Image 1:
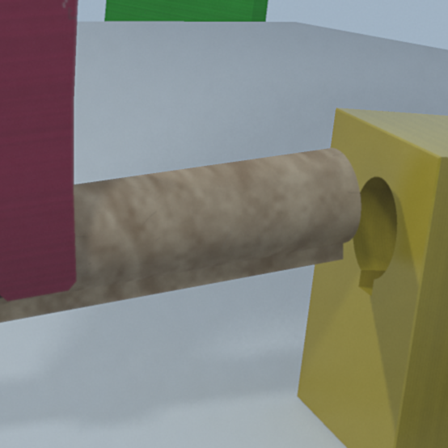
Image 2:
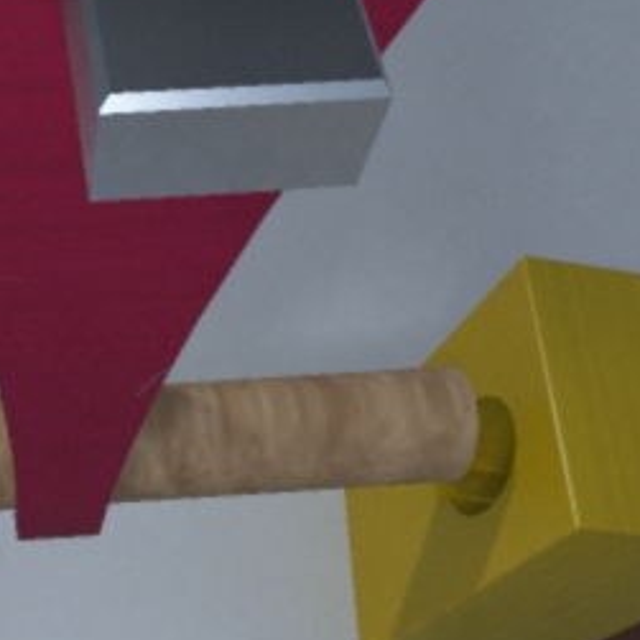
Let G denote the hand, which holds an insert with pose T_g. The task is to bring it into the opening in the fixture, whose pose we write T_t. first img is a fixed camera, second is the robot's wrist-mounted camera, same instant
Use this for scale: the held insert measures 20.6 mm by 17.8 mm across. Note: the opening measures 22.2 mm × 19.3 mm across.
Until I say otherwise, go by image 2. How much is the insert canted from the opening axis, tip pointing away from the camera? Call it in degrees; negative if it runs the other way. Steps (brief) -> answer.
If it were straight, the insert would be seen about 61° from end-on
It's seen about 64° from end-on
Its rear end leans 64 - 61 = 3° further from the camera, so its tip points nearer to the camera
Answer: -3
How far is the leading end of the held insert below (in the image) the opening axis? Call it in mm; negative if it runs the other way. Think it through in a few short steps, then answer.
Tip at (449, 424), opening at (477, 456)
Gap along the axis ≈ 8.0 mm
Pushed straight in, it lands at (497, 430)
Its miss has a component of 27.7 px toward the top of the picture
Scale that way ≈ 6.43 px/mm
Offset = 27.7 / 6.43 = 4.3 mm
Answer: -4.3
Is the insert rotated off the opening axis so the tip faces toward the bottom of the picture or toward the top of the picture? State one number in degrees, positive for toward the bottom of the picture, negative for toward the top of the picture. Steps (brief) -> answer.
Tip at (449, 424)
50 mm back along its center line: (127, 444)
If it were straight, that would be at (134, 381)
The difference has a component of 63.8 px toward the bottom of the picture
At about 6.66 px/mm, that's 63.8 / 6.66 = 9.6 mm
Its rear end leans asin(9.6 / 50) = 11° that way, so its tip points toward the top of the picture
Answer: -11
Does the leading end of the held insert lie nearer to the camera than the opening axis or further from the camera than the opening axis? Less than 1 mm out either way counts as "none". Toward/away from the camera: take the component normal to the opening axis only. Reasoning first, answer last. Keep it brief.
Image 2: tip at (449, 424), opening at (477, 456)
Image 1: tip at (336, 195), opening at (374, 228)
Let g be the gap along the axis, d the offset away from image 2's camera, and s the offset downward in image 2
s ≈ -4.3 mm
In image 2 it looks 4.9 mm out along the axis: 0.86 g + 0.51 d + 0.01 s = 4.9
In image 1 it looks -5.7 mm across the axis (down is positive): 0.67 d + 0.74 s = -5.7
Solving: g = 8.0 mm, d = -3.8 mm
Answer: Nearer
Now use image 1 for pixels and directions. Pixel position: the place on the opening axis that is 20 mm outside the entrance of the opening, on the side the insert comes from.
(275, 224)
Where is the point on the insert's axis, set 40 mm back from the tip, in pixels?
(134, 228)
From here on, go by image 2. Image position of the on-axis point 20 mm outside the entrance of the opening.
(359, 440)
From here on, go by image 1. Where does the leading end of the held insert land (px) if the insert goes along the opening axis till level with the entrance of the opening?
(375, 197)
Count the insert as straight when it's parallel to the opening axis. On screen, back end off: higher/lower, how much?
Lower, 10°
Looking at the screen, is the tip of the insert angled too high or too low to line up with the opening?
Too high
